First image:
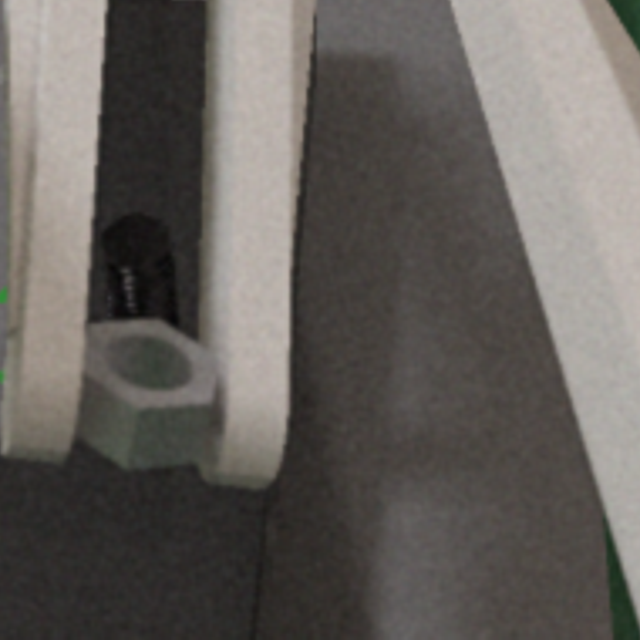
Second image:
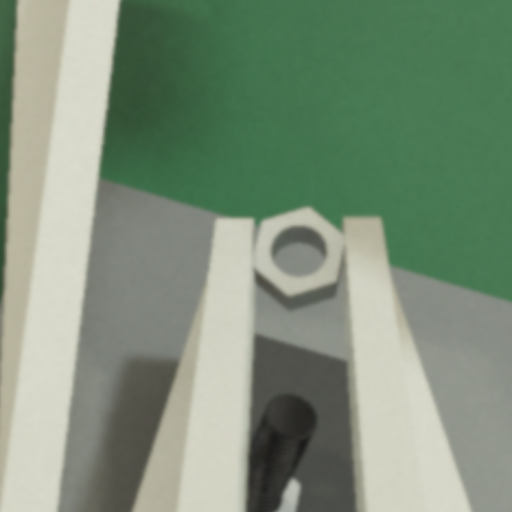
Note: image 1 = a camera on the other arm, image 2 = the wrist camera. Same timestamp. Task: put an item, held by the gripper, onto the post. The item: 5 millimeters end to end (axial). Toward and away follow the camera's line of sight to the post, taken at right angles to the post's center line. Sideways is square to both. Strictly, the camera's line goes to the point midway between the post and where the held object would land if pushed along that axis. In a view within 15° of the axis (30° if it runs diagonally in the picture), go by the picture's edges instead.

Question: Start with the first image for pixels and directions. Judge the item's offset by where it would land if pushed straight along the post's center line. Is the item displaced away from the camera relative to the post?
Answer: No

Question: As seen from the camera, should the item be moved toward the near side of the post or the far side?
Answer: far

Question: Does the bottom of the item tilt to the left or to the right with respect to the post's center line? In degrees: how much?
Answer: 15 degrees left

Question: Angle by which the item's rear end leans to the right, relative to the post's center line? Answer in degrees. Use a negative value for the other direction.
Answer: +15

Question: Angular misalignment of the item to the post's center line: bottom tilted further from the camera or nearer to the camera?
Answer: nearer

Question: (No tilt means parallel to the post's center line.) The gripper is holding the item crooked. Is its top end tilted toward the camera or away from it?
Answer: away

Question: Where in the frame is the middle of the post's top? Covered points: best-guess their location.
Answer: x=136, y=239

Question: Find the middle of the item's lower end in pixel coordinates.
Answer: x=136, y=424

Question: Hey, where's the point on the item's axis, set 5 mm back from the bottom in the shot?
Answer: x=148, y=363

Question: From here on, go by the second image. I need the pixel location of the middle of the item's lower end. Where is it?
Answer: x=299, y=268

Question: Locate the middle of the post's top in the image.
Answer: x=292, y=415

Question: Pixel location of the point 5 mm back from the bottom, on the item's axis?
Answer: x=298, y=251

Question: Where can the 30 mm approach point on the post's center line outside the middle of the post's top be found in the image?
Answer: x=372, y=239

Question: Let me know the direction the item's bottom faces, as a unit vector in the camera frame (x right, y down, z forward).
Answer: [0.05, 0.44, 0.90]

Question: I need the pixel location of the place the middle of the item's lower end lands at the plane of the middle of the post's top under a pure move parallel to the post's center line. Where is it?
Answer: x=294, y=279

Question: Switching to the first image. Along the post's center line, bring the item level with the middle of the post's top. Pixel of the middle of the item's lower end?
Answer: x=138, y=443

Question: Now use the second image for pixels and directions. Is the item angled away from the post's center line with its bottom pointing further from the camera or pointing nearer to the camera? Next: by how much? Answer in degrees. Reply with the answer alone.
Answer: 21 degrees further
